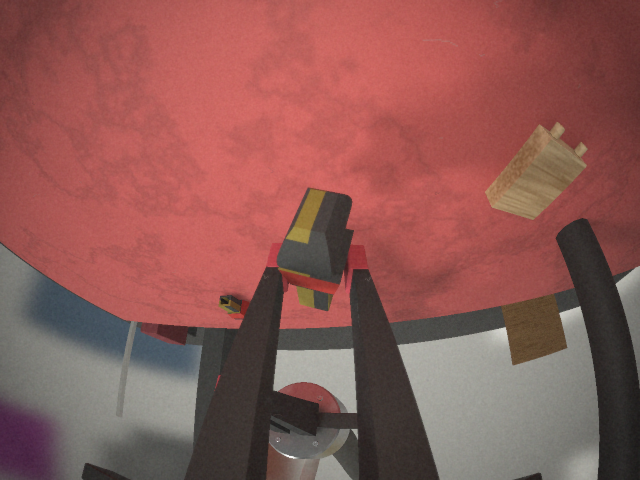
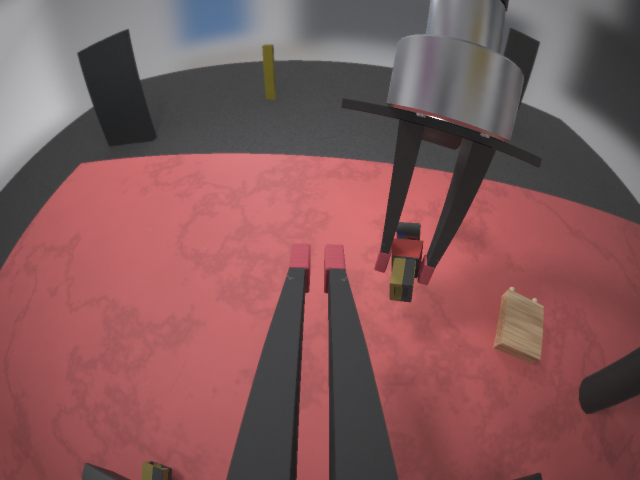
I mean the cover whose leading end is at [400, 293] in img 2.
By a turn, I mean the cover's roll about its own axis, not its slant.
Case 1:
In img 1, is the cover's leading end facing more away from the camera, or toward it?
away
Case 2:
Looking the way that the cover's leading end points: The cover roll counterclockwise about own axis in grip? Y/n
no
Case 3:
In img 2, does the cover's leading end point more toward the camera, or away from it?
toward
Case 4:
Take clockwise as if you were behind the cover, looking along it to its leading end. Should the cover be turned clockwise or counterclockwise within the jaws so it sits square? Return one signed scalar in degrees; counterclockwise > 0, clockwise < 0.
15
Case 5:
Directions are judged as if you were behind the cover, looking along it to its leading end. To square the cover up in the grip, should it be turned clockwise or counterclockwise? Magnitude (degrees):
counterclockwise, 15°
